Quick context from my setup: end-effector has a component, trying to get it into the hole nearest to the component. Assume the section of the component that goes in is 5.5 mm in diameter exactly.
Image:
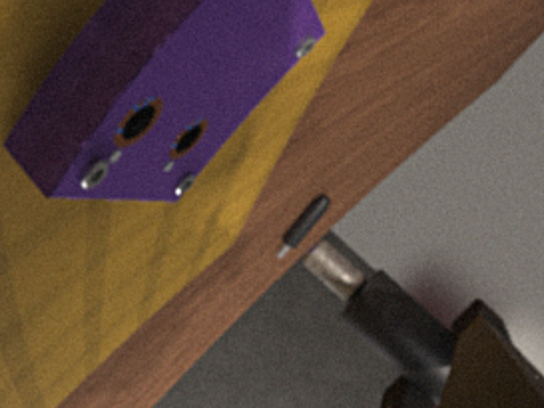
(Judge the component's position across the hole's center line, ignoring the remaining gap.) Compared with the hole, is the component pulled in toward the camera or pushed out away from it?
Pushed out
